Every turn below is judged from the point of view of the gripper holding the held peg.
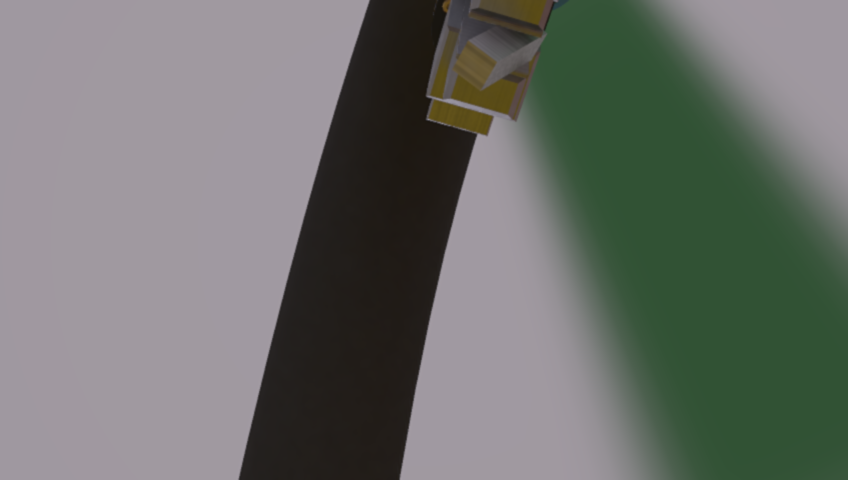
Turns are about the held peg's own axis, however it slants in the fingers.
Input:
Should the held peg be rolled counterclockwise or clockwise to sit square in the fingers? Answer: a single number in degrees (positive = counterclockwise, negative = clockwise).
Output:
-11
